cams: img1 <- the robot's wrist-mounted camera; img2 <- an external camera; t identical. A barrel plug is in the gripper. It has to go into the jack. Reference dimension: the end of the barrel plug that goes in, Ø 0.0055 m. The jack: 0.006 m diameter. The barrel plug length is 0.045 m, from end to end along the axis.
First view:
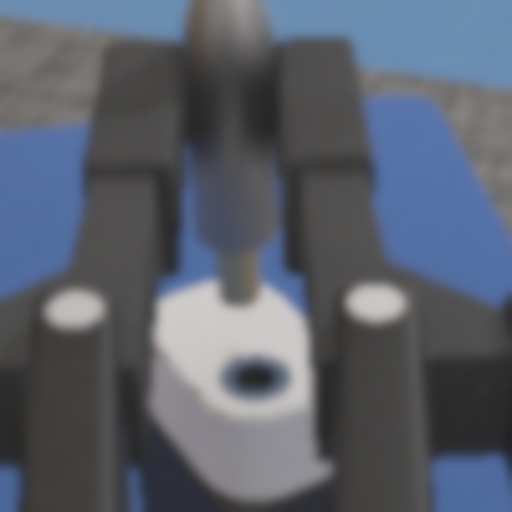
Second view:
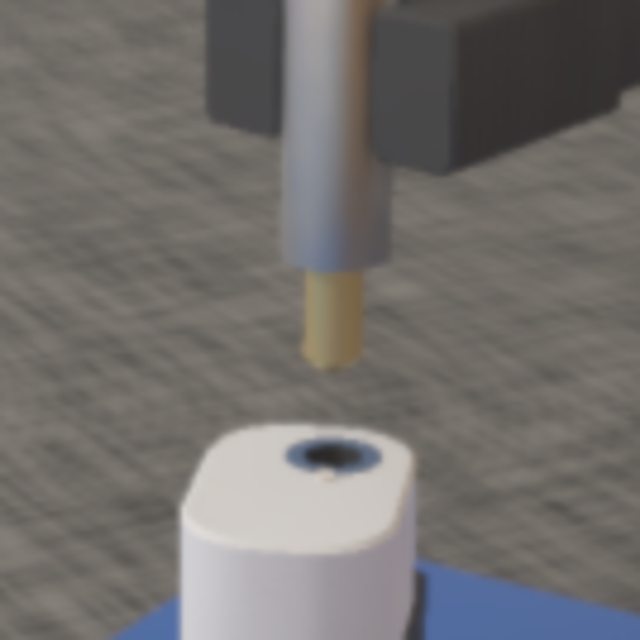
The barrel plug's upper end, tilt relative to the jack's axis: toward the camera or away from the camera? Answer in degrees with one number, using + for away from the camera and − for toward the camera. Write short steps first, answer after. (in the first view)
If it were straight, the barrel plug would be seen about 53° from end-on
It's seen about 53° from end-on
Its upper end leans 53 - 53 = 0°
Final answer: 0
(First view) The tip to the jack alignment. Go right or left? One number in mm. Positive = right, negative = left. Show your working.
Tip at x=239, y=300, jack at x=255, y=377
Gap along the axis ≈ 10.9 mm
Pushed straight in, it lands at x=241, y=365
Its miss has a component of 13.3 px left
Scale that way ≈ 7.59 px/mm
Offset = 13.3 / 7.59 = 1.8 mm
Final answer: +1.8
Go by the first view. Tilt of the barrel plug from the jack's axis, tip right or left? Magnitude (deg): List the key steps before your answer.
Tip at x=239, y=300
30 mm back along its center line: x=230, y=93
If it were straight, that would be at x=231, y=93
The difference has a component of 1.4 px left
At about 8.6 px/mm, that's 1.4 / 8.6 = 0.2 mm
Its upper end leans asin(0.2 / 30) = 0° that way
Final answer: 0 deg
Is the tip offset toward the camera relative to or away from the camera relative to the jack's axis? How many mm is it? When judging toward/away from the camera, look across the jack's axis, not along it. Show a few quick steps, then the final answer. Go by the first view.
The first view: tip at x=239, y=300, jack at x=255, y=377
The second view: tip at x=333, y=363, jack at x=333, y=456
Let g be the gap along the axis, d the offset away from the first view's camera, and s the offset to the right in the first view
s ≈ -1.7 mm
In the first view it looks 10.0 mm out along the axis: 0.76 g + 0.65 d = 10.0
In the second view it looks 8.9 mm out along the axis: 0.93 g - 0.3 d + 0.22 s = 8.9
Solving: g = 10.8 mm, d = 2.7 mm
Final answer: Away, 2.7 mm
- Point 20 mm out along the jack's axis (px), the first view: x=251, y=253
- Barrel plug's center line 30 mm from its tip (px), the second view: x=339, y=60
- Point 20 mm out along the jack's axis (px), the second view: x=336, y=262
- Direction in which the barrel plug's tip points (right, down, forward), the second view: [0.03, 0.94, 0.33]
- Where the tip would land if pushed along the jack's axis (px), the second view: x=331, y=468
